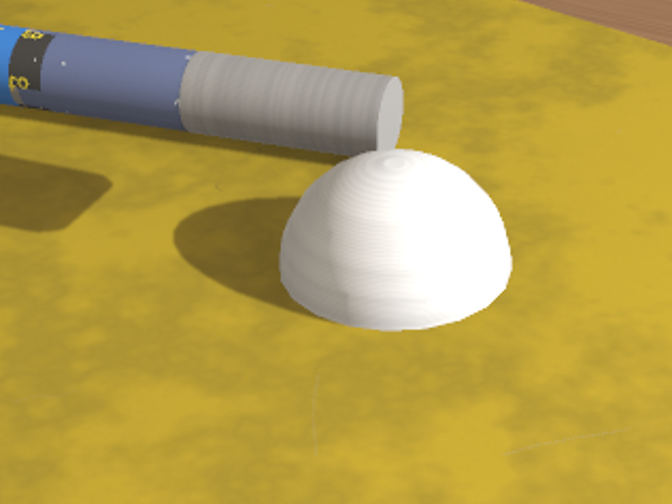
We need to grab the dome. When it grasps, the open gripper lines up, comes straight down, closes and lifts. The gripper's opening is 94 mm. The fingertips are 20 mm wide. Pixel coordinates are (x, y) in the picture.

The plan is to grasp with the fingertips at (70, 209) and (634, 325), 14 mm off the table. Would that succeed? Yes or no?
No
